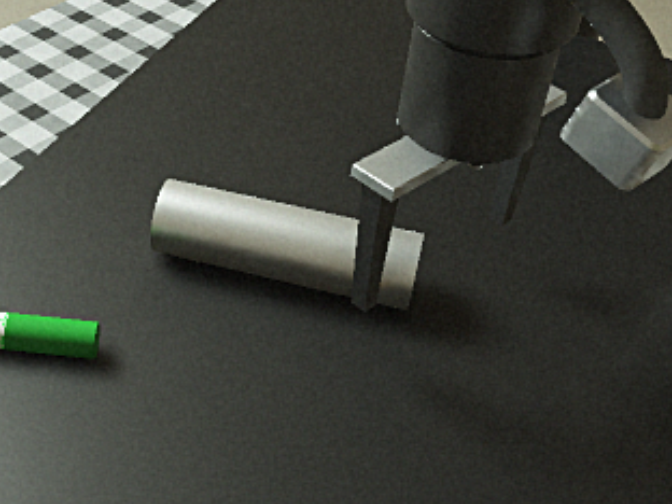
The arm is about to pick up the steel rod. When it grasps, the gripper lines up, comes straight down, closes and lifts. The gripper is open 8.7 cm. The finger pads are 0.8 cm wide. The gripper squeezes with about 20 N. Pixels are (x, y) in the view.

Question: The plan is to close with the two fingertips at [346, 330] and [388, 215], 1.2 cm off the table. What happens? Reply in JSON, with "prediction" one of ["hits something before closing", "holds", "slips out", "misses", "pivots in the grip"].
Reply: {"prediction": "pivots in the grip"}
